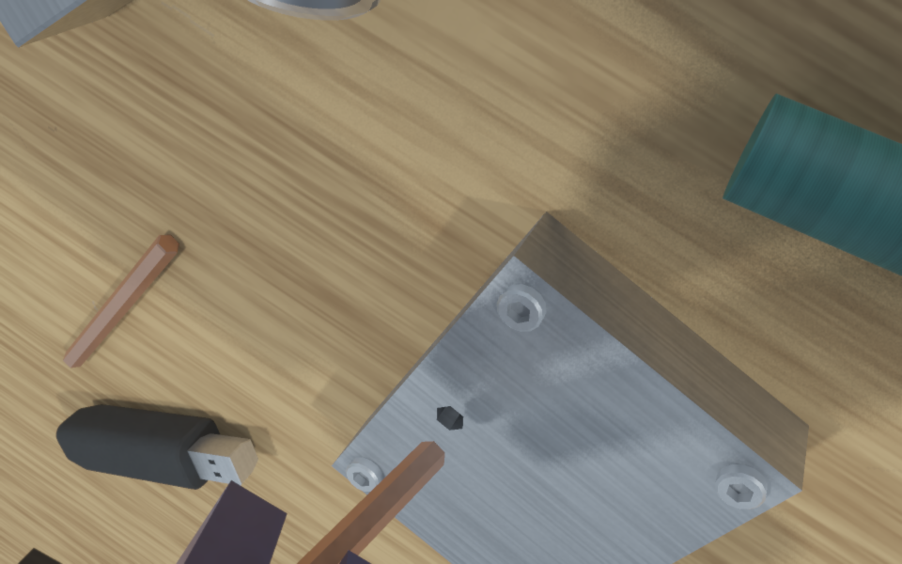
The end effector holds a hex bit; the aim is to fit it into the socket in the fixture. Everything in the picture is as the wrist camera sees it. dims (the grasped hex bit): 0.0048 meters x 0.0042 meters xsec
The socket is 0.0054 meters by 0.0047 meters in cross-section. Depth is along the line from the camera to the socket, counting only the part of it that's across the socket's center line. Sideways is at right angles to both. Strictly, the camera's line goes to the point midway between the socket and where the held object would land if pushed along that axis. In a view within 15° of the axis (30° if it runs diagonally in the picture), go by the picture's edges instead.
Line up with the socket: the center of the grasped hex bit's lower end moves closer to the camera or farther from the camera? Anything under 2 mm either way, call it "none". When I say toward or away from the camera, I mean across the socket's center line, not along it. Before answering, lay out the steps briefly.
Tip at [433, 452], socket at [449, 418]
Gap along the axis ≈ 9.9 mm
Pushed straight in, it lands at [460, 411]
Its miss has a component of 11.4 px closer to the camera
Scale that way ≈ 4.25 px/mm
Offset = 11.4 / 4.25 = 2.7 mm
Final answer: farther

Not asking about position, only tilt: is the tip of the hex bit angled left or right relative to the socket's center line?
right

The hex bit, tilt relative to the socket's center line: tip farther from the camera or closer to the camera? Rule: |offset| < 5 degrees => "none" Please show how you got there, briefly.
Tip at [433, 452]
20 mm back along its center line: [351, 535]
If it were straight, that would be at [369, 552]
The difference has a component of 2.4 px closer to the camera
At about 4.24 px/mm, that's 2.4 / 4.24 = 0.6 mm
Its tail end leans asin(0.6 / 20) = 2° that way, so its tip points farther from the camera
Final answer: none
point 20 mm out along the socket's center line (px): [393, 506]
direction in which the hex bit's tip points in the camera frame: [0.52, -0.39, 0.76]
